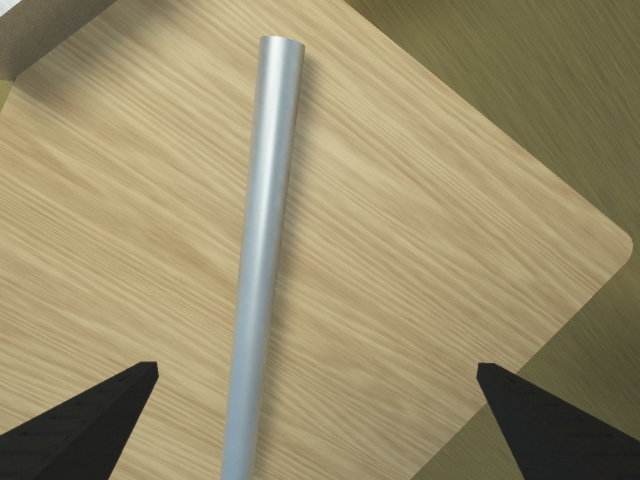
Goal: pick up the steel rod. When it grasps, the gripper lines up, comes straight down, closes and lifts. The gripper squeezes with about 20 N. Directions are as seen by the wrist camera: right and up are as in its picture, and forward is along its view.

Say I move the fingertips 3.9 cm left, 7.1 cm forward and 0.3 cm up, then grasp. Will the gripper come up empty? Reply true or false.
false
